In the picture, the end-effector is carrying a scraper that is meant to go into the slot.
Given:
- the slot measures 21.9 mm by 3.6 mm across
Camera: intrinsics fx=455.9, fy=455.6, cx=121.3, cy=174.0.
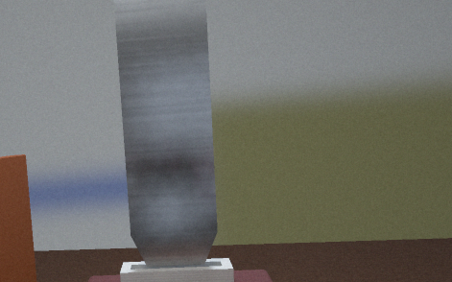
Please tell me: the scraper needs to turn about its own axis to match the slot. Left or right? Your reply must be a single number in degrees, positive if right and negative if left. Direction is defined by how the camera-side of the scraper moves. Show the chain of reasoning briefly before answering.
Across its tip, its midline runs from [147, 265] to [204, 263]
Matched to the slot, that would run from [147, 265] to [204, 263]
So it's rolled about 0°
=> 0
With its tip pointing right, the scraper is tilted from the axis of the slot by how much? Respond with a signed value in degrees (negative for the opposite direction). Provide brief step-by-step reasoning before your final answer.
Tip at [175, 264]
50 mm back along its center line: [162, 54]
If it were straight, that would be at [162, 54]
The difference has a component of 0.0 px right
At about 4.36 px/mm, that's 0.0 / 4.36 = 0.0 mm
Its tail end leans asin(0.0 / 50) = 0° that way
=> 0
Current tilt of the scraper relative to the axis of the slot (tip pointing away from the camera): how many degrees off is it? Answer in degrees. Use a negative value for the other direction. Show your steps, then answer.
Tip at [175, 264]
50 mm back along its center line: [162, 54]
If it were straight, that would be at [162, 54]
The difference has a component of 0.0 px towards the camera
At about 0.62 px/mm, that's 0.0 / 0.62 = 0.0 mm
Its tail end leans asin(0.0 / 50) = 0° that way
=> 0
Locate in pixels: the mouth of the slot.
[175, 265]
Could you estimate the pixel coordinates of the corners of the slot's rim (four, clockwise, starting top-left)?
[131, 264], [220, 261], [222, 265], [130, 269]
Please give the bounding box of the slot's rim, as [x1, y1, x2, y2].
[130, 261, 222, 269]
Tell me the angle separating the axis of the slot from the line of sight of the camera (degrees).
72
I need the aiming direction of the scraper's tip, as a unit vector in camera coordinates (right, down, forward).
[0.07, 0.99, 0.11]
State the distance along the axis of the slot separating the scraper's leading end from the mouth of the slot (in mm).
0.1
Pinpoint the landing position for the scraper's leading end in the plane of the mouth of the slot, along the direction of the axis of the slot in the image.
[175, 265]
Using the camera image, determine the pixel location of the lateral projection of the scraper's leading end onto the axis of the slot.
[175, 264]
